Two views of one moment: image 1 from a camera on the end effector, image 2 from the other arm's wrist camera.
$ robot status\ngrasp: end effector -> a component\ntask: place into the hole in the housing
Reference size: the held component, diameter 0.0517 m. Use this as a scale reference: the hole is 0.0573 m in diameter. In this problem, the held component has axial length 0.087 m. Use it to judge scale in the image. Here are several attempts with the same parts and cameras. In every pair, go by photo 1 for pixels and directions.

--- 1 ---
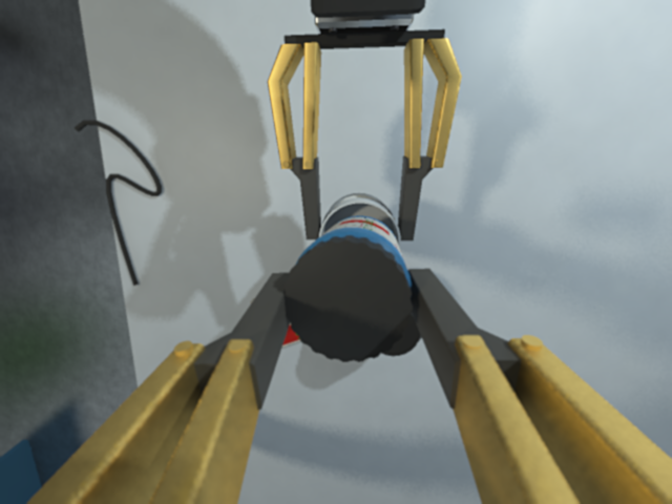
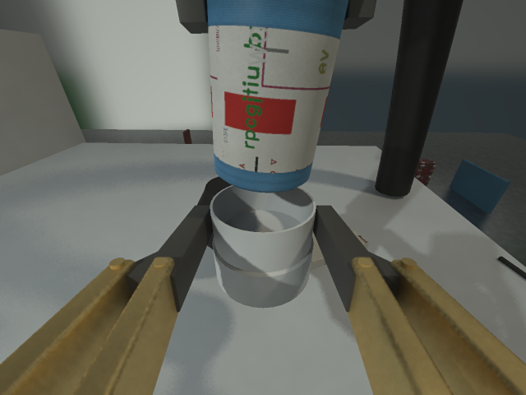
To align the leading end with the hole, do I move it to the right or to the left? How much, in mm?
0.1 mm left

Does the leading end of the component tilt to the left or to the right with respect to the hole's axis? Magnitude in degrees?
4° right

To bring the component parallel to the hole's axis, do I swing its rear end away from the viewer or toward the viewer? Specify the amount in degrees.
4° away

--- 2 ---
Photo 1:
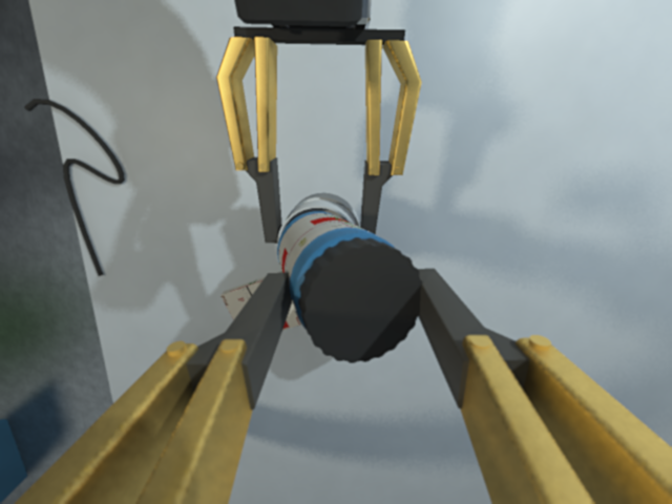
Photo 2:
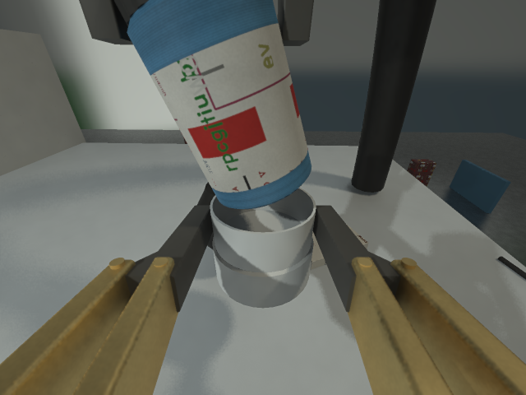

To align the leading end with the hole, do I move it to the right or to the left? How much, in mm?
1.2 mm right

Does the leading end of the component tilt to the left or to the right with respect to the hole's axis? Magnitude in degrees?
17° left

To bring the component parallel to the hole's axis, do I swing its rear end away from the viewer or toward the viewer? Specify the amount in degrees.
10° away

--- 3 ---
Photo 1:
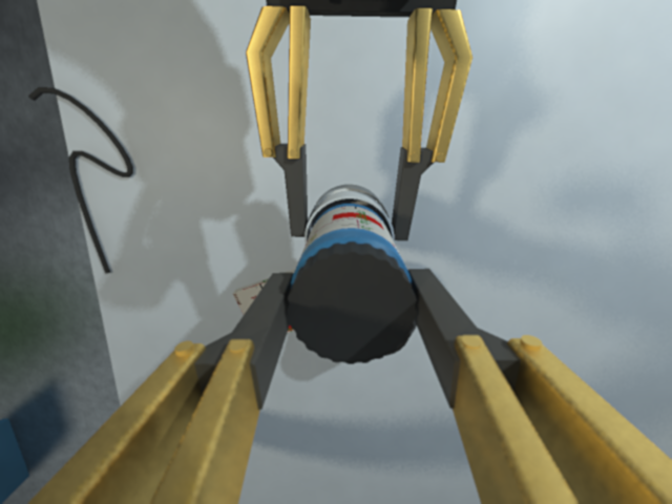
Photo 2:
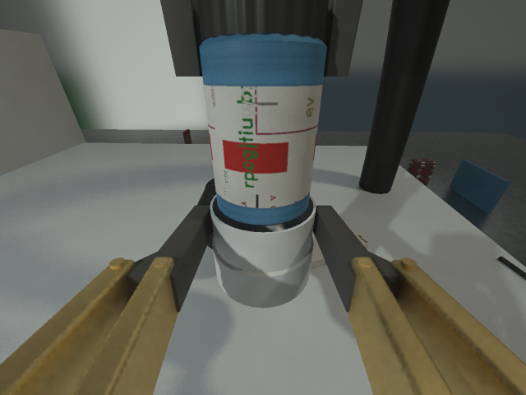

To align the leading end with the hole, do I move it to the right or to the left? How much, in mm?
0.0 mm

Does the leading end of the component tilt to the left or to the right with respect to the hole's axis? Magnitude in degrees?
0°

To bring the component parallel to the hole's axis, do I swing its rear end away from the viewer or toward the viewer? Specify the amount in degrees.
0°

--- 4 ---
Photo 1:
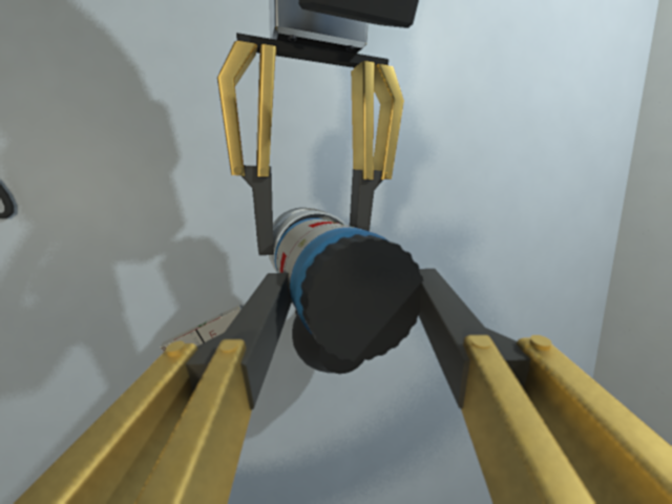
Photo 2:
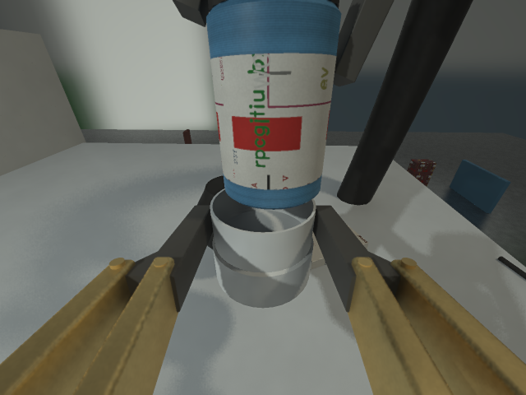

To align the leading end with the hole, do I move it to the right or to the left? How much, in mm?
5.1 mm right

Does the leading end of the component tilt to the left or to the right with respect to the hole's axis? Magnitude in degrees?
1° left

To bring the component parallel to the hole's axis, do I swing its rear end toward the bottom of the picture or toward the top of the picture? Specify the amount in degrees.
0°
